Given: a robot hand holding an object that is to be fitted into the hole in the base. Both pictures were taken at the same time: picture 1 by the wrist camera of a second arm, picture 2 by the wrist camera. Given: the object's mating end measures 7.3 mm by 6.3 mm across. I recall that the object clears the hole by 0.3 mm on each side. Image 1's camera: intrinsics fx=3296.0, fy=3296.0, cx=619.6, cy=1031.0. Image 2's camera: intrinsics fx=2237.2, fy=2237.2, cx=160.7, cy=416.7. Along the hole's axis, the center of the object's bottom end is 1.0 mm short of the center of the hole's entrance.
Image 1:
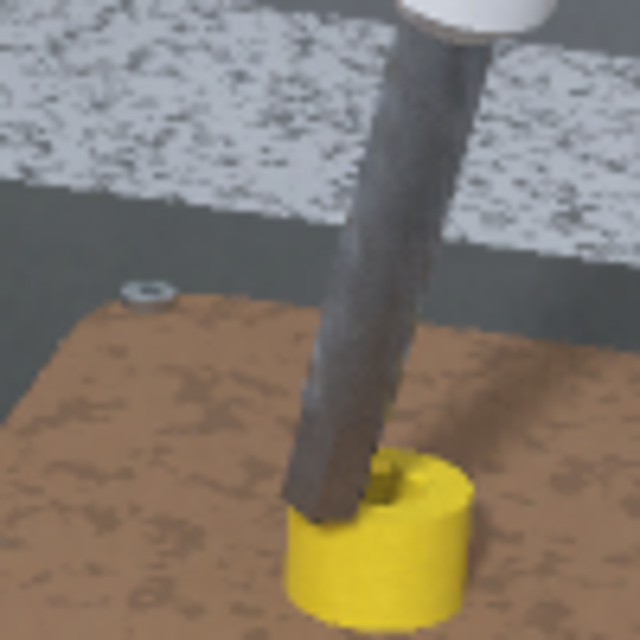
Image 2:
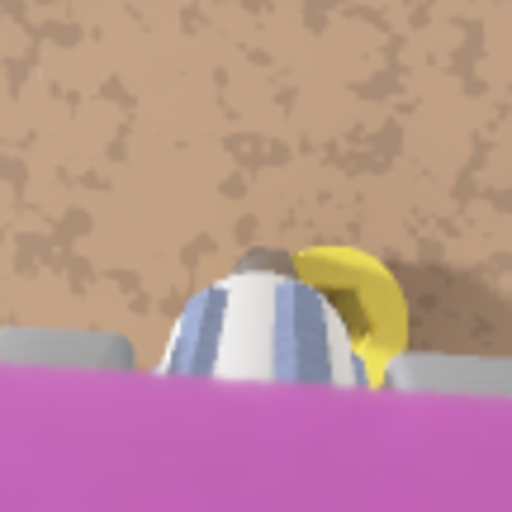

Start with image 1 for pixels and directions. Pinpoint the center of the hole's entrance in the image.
(381, 484)
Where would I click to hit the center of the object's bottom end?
(320, 500)
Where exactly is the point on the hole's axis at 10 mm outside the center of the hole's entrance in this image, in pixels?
(388, 370)
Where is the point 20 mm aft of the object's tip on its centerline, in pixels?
(374, 300)
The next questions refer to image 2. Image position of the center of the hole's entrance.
(333, 323)
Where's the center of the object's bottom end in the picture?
(265, 280)
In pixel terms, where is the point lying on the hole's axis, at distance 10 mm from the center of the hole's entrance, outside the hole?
(359, 318)
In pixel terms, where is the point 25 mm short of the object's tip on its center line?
(262, 318)
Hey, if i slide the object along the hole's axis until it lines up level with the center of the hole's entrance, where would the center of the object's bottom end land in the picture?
(263, 280)
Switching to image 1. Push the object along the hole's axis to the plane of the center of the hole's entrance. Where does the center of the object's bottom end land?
(320, 512)
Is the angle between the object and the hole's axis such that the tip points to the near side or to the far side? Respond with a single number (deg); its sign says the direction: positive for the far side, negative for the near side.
14
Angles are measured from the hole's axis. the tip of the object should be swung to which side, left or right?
right
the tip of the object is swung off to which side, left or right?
left
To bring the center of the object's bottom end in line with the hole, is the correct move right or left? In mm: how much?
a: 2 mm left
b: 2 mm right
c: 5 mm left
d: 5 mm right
d
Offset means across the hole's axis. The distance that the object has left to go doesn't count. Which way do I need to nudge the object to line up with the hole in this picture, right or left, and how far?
Right, 5 mm
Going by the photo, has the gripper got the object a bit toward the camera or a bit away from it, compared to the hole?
A bit toward the camera, 6 mm.
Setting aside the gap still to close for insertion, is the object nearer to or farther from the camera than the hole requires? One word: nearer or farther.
nearer
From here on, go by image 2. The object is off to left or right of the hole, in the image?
Left
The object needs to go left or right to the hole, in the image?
Right
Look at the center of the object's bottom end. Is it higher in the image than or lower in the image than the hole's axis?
Higher
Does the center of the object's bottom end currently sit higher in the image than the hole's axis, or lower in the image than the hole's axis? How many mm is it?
4 mm higher
